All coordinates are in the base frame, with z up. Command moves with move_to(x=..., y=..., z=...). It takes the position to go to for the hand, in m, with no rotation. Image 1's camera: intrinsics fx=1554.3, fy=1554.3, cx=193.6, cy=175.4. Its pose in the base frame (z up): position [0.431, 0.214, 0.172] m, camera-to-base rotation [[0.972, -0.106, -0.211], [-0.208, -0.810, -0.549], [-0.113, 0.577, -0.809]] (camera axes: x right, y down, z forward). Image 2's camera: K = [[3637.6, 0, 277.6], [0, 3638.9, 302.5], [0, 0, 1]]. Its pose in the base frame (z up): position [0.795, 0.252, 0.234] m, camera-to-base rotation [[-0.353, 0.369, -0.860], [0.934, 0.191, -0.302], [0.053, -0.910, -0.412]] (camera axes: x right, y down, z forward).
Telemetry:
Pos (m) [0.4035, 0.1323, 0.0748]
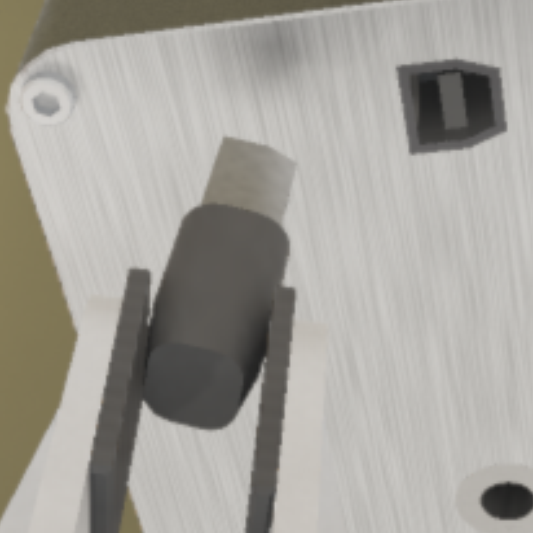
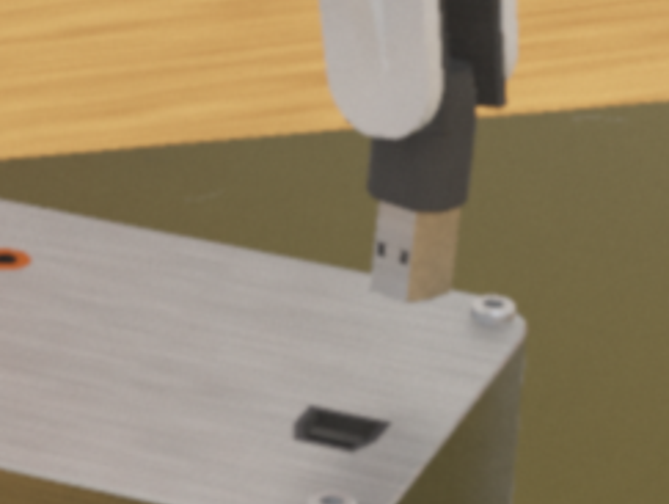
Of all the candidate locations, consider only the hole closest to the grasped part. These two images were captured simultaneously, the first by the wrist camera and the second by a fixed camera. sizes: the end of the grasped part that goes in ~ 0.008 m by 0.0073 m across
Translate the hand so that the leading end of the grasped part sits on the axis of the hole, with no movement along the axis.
move_to(x=0.4222, y=0.1307, z=0.0748)

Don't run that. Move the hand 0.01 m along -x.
move_to(x=0.3935, y=0.1323, z=0.0748)
